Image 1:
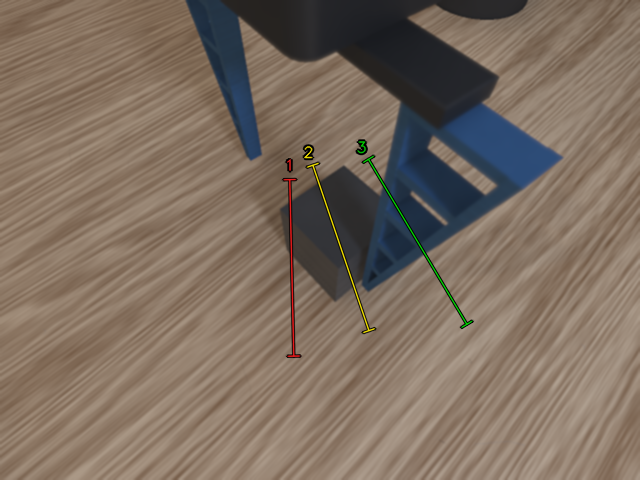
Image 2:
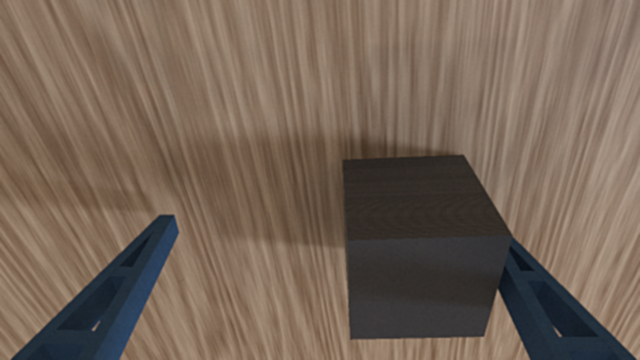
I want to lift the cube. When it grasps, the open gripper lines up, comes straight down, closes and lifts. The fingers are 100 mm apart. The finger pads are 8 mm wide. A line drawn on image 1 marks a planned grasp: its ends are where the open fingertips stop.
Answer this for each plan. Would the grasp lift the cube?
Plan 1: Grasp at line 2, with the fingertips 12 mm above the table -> Yes.
